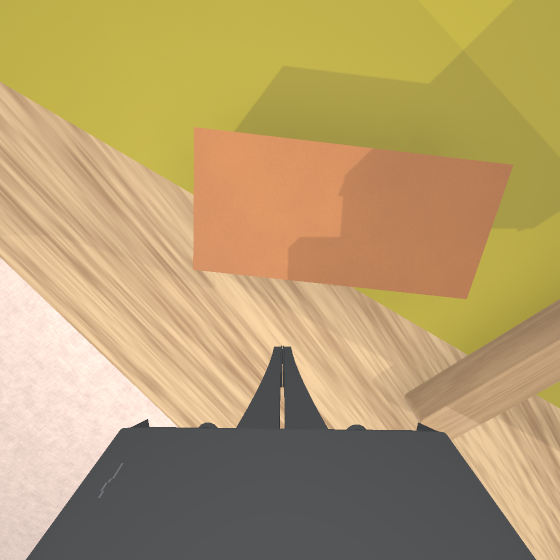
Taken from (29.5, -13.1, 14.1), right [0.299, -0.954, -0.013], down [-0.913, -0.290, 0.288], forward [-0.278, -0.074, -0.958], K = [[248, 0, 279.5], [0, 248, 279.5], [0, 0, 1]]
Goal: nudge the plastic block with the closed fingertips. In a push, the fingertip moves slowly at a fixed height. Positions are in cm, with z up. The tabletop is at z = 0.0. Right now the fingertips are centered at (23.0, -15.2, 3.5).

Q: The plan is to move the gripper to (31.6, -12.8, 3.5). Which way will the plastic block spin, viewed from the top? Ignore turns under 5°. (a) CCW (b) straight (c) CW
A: c
